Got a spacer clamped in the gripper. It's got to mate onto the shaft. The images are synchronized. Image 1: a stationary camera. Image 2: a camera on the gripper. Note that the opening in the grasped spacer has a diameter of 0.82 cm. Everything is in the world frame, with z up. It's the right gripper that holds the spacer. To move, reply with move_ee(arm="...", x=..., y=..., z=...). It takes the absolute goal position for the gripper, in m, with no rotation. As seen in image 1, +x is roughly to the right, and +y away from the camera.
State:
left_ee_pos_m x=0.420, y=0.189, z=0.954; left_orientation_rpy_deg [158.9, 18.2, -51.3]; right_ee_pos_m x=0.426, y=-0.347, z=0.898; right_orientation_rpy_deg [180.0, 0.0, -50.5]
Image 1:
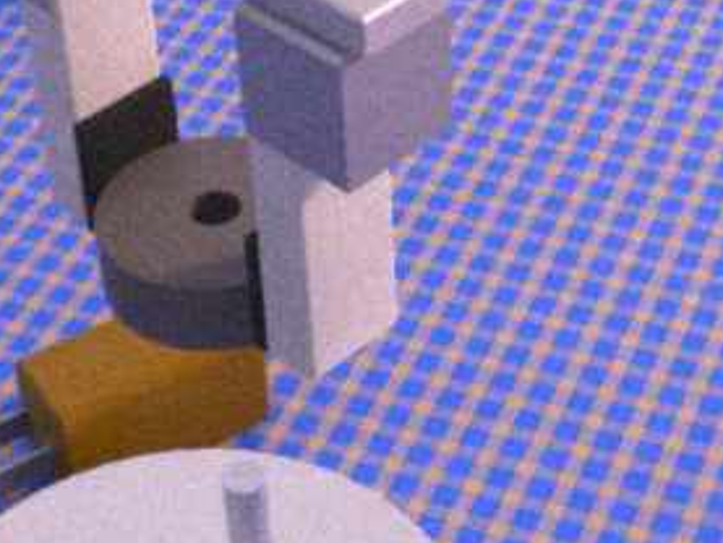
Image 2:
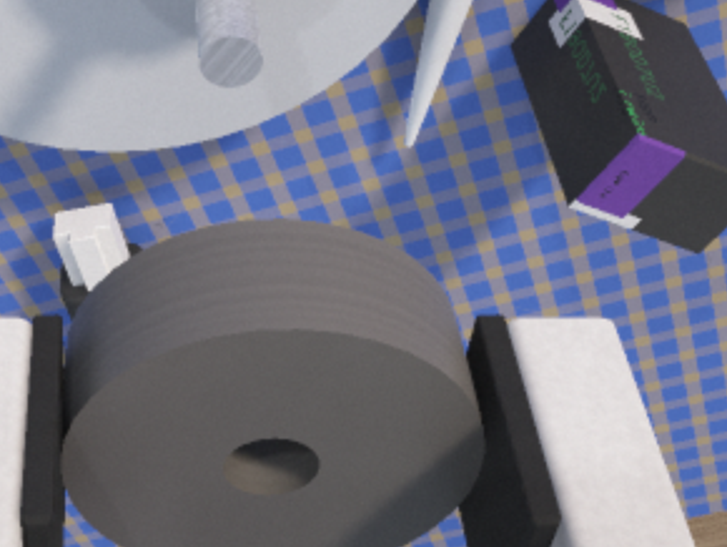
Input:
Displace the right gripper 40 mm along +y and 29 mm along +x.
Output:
move_ee(arm="right", x=0.455, y=-0.307, z=0.898)
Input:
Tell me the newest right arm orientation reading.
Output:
[180.0, 0.0, -50.5]
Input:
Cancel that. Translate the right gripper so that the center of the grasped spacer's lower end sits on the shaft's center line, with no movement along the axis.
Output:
move_ee(arm="right", x=0.426, y=-0.347, z=0.898)
